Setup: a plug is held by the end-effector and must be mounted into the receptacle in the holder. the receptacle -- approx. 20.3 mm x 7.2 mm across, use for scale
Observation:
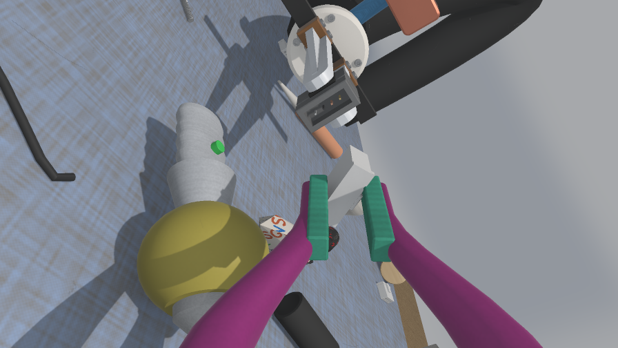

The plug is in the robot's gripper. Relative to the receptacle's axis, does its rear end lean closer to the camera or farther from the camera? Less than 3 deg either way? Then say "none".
none
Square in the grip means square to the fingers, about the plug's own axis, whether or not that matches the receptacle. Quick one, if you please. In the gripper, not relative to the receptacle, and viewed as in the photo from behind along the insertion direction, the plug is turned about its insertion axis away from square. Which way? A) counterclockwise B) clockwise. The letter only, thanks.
B
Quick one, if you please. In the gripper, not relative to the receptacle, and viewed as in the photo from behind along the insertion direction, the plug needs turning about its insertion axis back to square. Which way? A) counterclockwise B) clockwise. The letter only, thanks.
A
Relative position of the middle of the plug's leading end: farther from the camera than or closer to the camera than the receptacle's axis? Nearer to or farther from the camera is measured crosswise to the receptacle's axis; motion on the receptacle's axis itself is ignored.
farther
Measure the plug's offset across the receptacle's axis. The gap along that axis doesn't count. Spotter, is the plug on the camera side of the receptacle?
No
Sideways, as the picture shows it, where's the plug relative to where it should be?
Too far right
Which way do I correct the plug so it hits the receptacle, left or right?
left
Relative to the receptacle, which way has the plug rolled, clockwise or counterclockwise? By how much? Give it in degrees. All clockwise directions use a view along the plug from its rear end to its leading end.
26 deg counterclockwise
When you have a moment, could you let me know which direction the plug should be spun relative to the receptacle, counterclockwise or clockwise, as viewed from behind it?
Clockwise
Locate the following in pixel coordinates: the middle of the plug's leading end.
(341, 172)
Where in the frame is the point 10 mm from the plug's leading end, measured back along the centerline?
(343, 187)
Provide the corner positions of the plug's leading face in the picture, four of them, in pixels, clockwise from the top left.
(349, 144), (367, 154), (334, 199), (317, 190)
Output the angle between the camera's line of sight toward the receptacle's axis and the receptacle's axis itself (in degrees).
19
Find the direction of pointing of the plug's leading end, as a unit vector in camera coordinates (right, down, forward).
[0.03, -0.47, 0.88]
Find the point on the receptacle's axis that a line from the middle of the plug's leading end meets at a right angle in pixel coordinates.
(329, 157)
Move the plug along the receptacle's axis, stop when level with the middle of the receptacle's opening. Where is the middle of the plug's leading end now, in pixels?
(337, 120)
